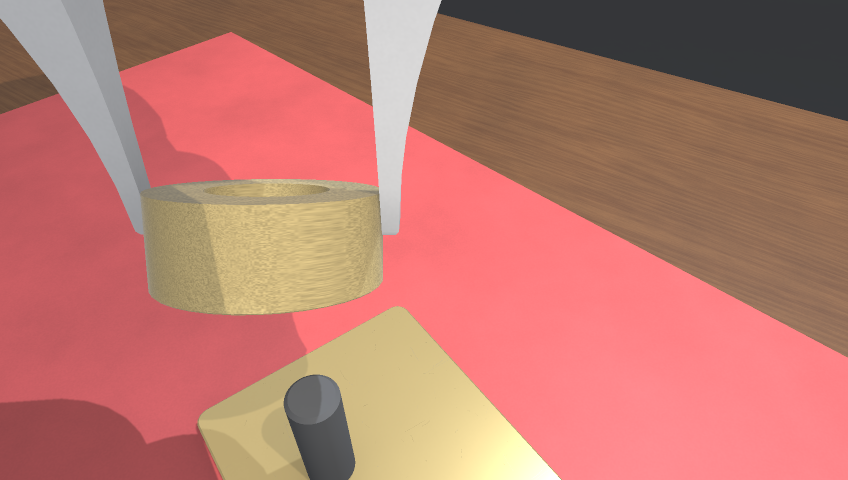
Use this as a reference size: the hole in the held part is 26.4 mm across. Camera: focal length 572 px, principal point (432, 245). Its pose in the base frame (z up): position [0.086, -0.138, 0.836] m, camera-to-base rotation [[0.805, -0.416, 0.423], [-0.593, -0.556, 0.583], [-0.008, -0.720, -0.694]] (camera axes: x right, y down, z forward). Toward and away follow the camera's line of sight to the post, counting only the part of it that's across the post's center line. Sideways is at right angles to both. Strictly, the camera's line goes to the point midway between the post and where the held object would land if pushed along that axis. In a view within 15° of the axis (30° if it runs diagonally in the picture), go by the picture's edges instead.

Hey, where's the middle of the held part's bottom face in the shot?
(271, 279)
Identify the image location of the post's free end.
(311, 396)
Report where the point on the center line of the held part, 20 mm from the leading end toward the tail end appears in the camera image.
(268, 190)
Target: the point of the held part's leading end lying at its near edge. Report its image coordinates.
(298, 312)
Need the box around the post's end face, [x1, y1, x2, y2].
[287, 375, 335, 418]
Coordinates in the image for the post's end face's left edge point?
(287, 404)
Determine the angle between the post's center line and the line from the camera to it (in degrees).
33 degrees
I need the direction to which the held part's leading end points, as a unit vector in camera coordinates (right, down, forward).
[-0.02, 0.98, 0.20]
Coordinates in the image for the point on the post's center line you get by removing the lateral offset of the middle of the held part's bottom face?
(281, 290)
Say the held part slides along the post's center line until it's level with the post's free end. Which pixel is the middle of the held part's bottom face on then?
(303, 385)
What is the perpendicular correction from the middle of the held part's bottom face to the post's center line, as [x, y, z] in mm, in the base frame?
[0.3, -4.3, 0.0]
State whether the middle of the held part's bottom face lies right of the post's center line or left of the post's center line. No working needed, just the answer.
Left
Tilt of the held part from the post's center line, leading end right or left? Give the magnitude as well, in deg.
Left, 13 degrees
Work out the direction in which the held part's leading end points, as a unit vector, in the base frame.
[-0.34, -0.41, -0.85]
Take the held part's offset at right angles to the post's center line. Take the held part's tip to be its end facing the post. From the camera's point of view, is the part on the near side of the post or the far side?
The far side.
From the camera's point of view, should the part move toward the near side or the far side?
Toward the near side.
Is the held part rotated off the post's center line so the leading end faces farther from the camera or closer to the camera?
Closer
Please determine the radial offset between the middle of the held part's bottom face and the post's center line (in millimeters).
4.3 mm
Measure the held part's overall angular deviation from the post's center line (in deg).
32 degrees
